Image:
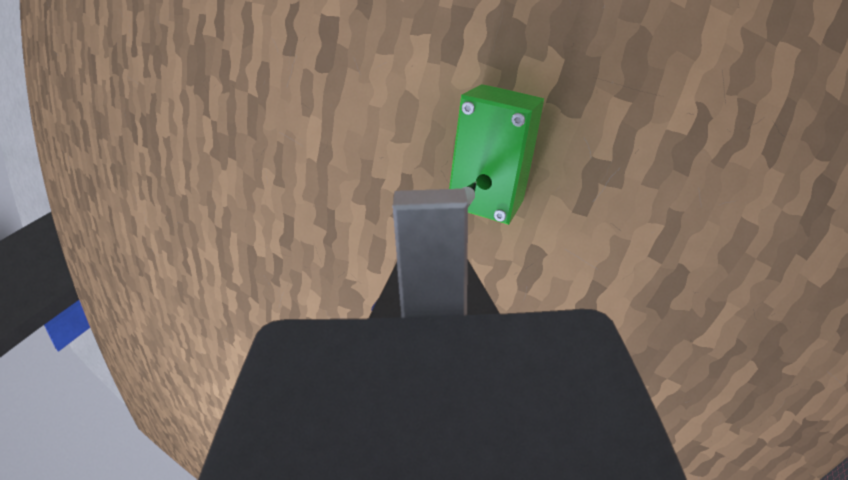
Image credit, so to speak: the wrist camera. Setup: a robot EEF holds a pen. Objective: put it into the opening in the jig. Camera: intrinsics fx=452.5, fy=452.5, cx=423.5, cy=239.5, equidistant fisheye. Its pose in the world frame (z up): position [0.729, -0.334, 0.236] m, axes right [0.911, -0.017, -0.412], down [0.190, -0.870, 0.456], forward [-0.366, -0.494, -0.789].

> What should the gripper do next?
Tilt the pen's rear end 3° to the left, pivoting on its leading end. Move the pen 4.2 mm to the right. Then guide it straight in.

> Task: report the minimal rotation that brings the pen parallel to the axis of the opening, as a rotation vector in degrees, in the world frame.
[-1, -3, 0]

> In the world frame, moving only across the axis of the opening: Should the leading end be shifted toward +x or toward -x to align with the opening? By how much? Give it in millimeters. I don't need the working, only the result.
+x, 4.2 mm

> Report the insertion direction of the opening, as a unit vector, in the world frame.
[0.00, 0.00, -1.00]
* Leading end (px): x=476, y=181
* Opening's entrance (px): x=484, y=182
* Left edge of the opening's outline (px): x=476, y=180
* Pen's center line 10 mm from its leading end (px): x=471, y=188
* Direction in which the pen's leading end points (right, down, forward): [0.36, -0.48, 0.80]
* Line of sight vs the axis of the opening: 27°
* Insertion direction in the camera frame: [0.41, -0.46, 0.79]
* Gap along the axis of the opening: 0.2 mm
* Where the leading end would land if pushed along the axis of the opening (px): x=476, y=181
